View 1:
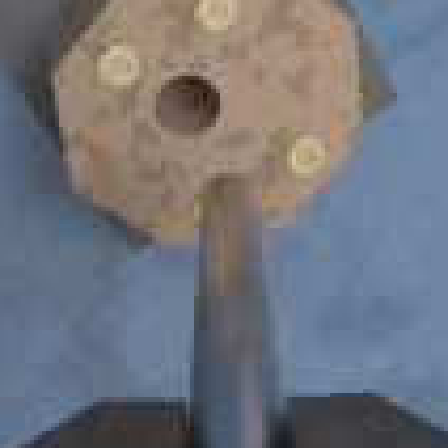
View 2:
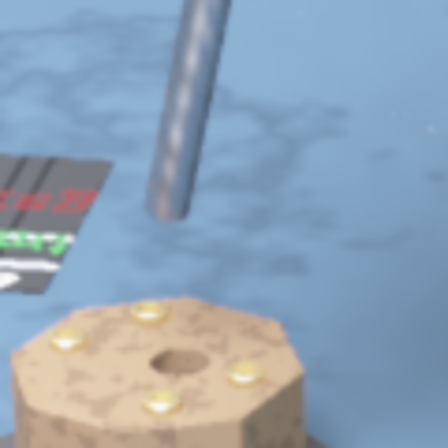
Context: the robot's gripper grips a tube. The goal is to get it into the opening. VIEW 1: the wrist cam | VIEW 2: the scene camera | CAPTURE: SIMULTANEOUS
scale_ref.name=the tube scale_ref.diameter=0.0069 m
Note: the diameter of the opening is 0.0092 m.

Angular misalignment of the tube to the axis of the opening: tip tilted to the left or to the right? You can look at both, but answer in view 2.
Left

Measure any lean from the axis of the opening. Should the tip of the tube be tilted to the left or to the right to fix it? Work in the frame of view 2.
The tip should be tilted to the right.
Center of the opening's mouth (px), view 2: [180, 362]
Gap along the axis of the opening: 25.3 mm
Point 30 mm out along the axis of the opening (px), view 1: [228, 212]
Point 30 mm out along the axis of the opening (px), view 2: [173, 182]
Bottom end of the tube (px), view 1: [230, 200]
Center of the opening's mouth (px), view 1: [187, 106]
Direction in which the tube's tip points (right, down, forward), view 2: [-0.24, 0.79, 0.57]
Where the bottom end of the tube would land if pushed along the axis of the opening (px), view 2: [172, 359]
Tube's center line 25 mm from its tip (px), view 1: [232, 273]
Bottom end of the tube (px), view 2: [166, 208]
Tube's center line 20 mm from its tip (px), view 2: [187, 100]

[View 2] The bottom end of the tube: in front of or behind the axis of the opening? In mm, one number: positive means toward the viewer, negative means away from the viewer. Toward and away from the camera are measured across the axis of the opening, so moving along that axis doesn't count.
-0.9

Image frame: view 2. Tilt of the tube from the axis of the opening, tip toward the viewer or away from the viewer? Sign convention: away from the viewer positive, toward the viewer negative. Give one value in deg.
12

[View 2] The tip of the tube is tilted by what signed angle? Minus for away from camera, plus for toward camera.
-12°
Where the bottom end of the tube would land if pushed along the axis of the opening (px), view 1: [195, 112]

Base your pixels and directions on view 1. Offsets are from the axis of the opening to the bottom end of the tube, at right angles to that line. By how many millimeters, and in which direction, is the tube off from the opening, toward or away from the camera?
1.3 mm away from the camera
